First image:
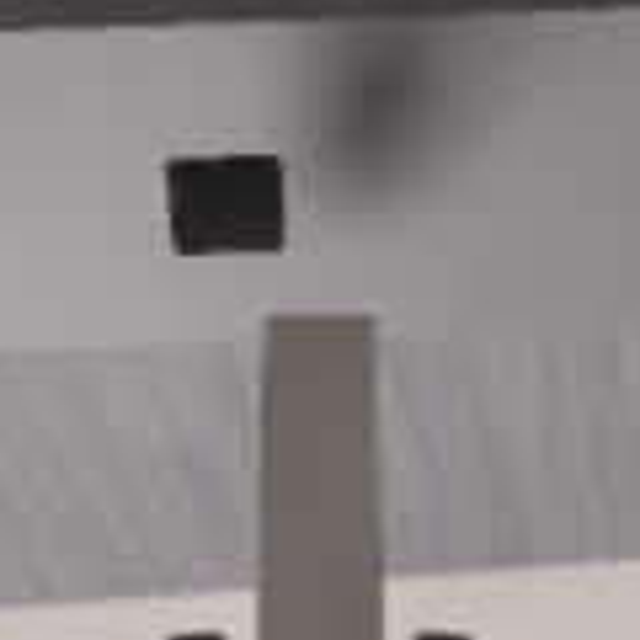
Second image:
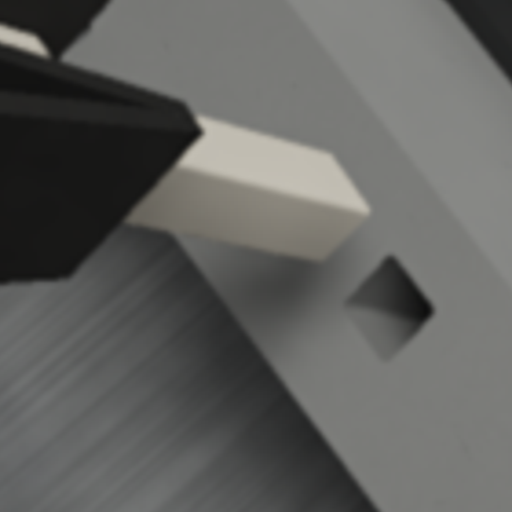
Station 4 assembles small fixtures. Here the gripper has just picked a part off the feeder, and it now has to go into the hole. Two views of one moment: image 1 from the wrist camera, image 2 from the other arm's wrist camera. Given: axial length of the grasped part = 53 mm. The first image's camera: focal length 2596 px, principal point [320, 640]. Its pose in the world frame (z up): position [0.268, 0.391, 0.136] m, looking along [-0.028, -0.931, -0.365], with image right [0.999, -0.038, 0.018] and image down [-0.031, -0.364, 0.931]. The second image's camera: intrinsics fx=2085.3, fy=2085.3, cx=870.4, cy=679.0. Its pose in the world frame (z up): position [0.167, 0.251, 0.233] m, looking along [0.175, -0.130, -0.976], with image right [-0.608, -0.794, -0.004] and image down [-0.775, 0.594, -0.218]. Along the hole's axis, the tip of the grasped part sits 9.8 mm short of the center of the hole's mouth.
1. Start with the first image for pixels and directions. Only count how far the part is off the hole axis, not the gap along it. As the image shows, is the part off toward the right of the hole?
Yes

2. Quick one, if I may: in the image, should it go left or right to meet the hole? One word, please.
left

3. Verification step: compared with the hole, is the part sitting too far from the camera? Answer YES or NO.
YES
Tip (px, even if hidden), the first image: [320, 354]
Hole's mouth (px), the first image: [226, 205]
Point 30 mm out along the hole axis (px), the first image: [212, 492]
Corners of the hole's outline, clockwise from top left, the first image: [164, 158], [281, 153], [286, 252], [173, 255]
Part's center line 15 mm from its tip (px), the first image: [320, 501]
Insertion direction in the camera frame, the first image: [0.00, -0.68, 0.74]
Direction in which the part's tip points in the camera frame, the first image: [0.00, -0.68, 0.74]
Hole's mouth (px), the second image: [388, 308]
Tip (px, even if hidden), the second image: [326, 208]
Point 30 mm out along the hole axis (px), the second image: [181, 271]
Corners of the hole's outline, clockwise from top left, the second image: [391, 251], [437, 311], [385, 366], [340, 306]
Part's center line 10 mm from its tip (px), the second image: [258, 192]
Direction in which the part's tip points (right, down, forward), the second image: [0.35, -0.06, 0.93]
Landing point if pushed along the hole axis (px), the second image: [388, 224]
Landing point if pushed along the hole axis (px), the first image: [320, 268]
